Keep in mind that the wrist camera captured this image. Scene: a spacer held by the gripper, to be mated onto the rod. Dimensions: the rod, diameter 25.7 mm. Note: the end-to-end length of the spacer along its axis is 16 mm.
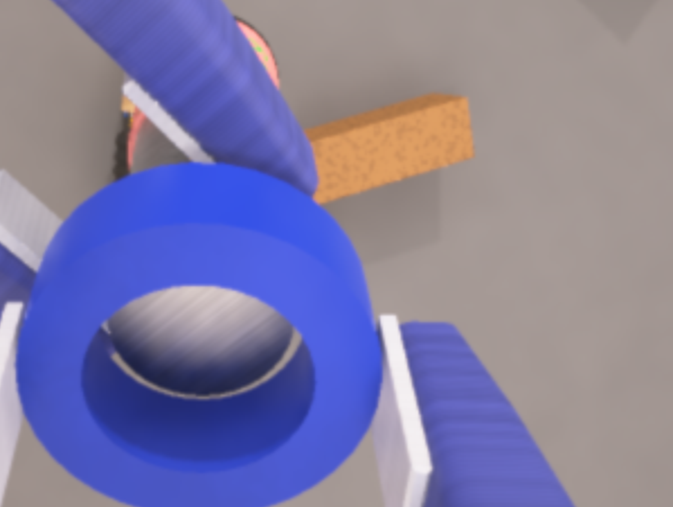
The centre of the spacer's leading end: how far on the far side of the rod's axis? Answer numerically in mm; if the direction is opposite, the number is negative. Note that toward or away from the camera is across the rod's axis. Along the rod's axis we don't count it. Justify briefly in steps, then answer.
Leading end at (200, 314), rod at (200, 322)
Gap along the axis ≈ 0.2 mm
Pushed straight on, it lands at (200, 313)
Its miss has a component of 8.8 px nearer to the camera
Scale that way ≈ 6.11 px/mm
Offset = 8.8 / 6.11 = 1.4 mm
Final answer: -1.4
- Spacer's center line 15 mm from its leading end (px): (198, 381)
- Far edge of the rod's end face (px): (198, 396)
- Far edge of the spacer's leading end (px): (196, 441)
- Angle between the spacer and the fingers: 0°
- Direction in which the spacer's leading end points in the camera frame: [0.03, -0.58, 0.81]
